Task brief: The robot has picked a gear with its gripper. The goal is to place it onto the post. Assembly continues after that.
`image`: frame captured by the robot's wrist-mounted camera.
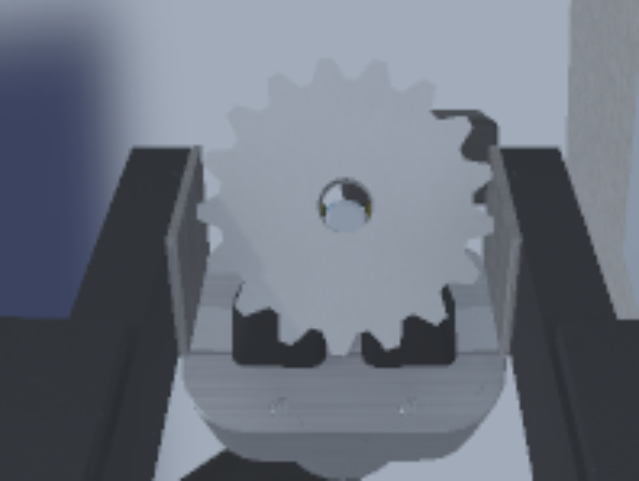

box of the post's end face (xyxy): [329, 204, 362, 237]
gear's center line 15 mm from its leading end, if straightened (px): [347, 205]
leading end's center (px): [346, 208]
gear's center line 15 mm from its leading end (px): [345, 205]
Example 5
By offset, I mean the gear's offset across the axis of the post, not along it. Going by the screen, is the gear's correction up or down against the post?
The correction is down on the screen.
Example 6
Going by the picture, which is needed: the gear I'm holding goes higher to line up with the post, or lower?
lower
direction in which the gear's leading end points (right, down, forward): [0.00, 0.09, 1.00]
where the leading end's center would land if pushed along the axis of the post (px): [345, 211]
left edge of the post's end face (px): [329, 220]
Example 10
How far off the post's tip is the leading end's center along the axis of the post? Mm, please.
Can't tell exactly from nearly end-on: about 9 to 30 mm. A look from the side would settle it.
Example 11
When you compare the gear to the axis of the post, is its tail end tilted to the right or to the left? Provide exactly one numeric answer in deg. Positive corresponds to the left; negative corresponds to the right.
+0.8
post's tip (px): [345, 220]
